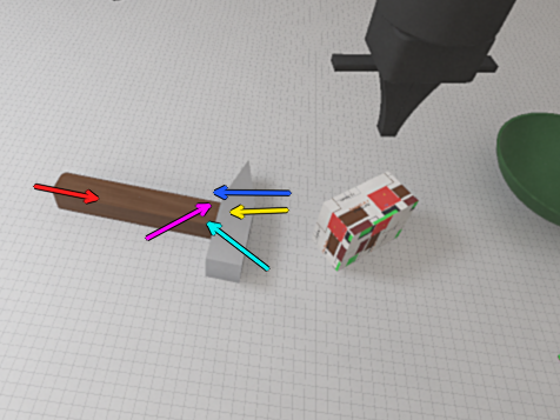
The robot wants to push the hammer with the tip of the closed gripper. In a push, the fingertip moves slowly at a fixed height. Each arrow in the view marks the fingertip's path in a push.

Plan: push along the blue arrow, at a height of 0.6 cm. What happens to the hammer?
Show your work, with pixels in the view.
The push goes from (288, 193) to (215, 192).
In the view, it goes mostly left.
The center of mass is at (225, 224). Projected to the push's height, it's at (225, 229).
The push's line passes above the center of mass.
Pushing left, above the center of mass, turns it counterclockwise.
Answer: It slides, and turns counterclockwise by about 35° (seen from above).
